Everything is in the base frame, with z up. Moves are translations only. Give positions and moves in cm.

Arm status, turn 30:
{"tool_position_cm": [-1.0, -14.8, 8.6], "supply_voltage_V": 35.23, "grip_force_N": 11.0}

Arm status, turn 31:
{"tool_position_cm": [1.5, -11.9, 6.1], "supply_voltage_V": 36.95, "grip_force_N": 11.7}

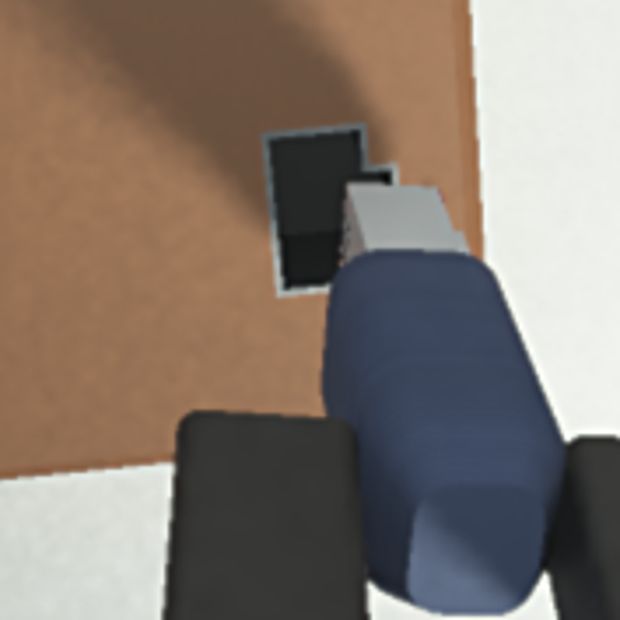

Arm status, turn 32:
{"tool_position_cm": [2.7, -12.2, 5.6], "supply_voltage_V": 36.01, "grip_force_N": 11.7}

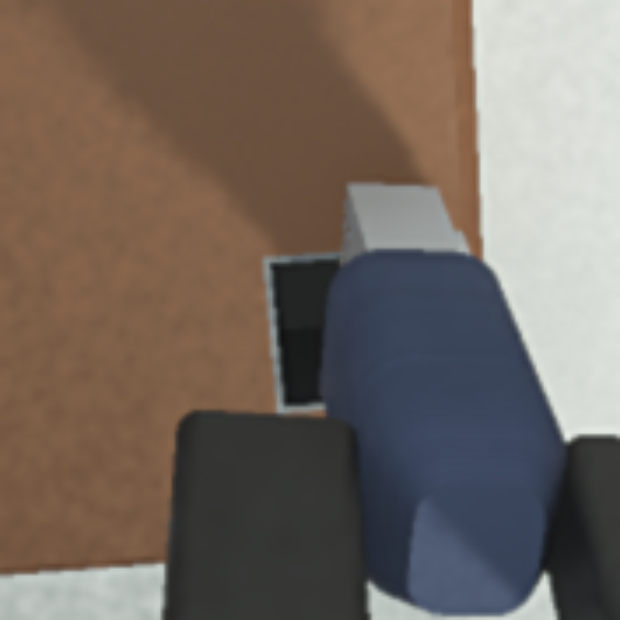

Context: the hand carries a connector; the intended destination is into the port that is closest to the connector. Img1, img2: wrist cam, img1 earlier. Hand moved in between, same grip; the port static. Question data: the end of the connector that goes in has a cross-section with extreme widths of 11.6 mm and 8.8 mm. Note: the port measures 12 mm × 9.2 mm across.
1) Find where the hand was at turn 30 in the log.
[-1.0, -14.8, 8.6]

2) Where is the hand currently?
[2.7, -12.2, 5.6]

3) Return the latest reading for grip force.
11.7 N

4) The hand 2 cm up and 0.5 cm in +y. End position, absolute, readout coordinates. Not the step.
[2.7, -11.7, 7.6]
